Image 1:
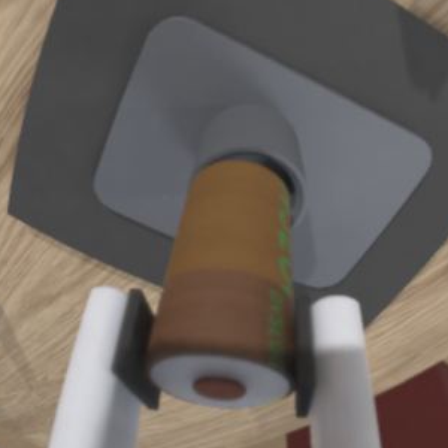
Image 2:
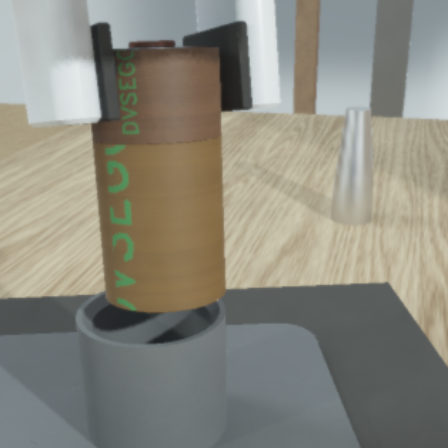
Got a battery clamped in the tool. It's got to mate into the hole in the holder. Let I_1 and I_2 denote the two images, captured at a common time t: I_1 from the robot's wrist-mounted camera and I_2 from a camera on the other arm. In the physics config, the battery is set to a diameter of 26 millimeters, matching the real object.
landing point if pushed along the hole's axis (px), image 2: (167, 315)
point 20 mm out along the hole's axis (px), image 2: (146, 225)
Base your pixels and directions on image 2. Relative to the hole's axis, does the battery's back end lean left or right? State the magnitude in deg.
0 deg
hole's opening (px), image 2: (151, 311)
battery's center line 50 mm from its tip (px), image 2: (152, 48)
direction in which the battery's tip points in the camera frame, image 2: [0.03, 0.95, 0.32]
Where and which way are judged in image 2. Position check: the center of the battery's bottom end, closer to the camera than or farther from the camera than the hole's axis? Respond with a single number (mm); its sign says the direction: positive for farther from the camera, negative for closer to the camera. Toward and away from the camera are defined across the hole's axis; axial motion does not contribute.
-2
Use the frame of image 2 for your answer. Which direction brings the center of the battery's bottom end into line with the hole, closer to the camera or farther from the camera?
farther
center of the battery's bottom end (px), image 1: (238, 200)
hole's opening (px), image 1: (247, 200)
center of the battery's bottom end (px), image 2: (166, 293)
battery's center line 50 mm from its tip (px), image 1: (219, 385)
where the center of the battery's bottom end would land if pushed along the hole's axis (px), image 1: (239, 189)
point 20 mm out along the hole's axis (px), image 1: (246, 249)
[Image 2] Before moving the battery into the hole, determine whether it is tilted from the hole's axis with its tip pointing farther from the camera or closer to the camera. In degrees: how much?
closer, 6 deg
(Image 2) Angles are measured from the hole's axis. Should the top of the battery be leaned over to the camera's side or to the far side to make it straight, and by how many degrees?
To the camera's side, 6 degrees.
